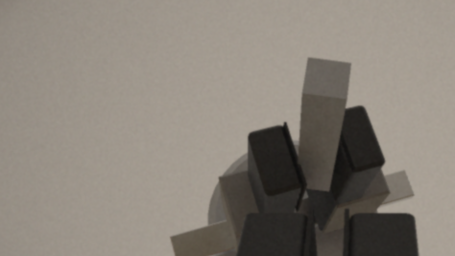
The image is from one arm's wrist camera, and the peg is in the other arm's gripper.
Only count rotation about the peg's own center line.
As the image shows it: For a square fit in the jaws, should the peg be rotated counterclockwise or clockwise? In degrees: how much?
25.4° counterclockwise
